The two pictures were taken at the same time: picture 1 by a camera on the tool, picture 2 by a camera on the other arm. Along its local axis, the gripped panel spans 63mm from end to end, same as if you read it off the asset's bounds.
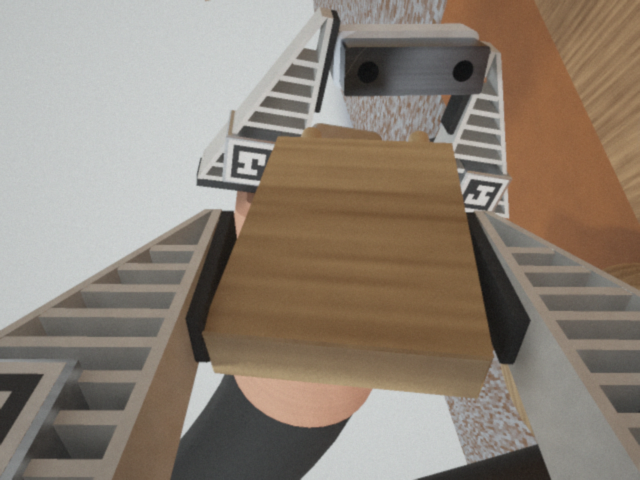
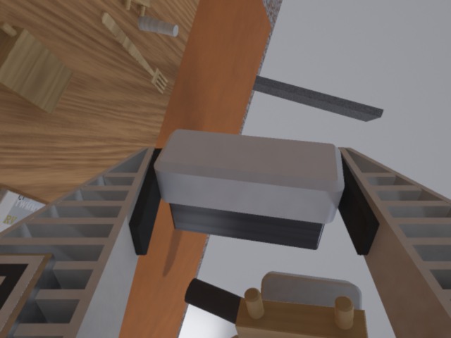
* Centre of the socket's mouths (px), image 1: (416, 71)
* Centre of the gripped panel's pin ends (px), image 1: (364, 136)
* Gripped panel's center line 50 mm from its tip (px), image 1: (349, 293)
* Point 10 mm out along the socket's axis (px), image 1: (426, 82)
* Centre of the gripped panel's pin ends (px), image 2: (296, 297)
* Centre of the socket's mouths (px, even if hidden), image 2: (246, 220)
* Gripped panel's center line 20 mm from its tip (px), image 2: (300, 335)
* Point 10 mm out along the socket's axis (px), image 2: (245, 242)
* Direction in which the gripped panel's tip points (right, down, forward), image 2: [-0.19, -0.82, -0.54]
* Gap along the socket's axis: 0.0184 m
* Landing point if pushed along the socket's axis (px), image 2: (305, 261)
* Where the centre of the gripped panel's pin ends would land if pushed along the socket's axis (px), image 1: (354, 110)
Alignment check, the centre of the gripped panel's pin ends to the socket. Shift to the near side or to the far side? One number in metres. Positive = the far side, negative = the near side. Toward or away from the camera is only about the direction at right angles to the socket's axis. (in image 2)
0.0095
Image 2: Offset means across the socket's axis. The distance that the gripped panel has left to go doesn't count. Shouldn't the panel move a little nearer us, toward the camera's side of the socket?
No
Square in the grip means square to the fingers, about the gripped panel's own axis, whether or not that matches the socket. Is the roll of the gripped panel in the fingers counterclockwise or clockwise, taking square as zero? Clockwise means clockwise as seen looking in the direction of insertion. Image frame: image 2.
Counterclockwise
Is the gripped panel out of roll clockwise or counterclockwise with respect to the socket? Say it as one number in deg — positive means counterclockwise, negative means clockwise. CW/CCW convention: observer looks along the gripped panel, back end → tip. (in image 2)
2
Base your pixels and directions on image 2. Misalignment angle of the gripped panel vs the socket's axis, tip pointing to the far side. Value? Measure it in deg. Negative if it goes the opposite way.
6
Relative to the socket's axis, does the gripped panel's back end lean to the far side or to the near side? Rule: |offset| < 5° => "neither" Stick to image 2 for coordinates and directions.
Near side
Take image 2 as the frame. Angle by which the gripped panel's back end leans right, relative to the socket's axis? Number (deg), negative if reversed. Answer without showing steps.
11
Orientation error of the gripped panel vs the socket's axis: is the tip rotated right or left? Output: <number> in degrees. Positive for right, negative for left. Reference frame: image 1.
11
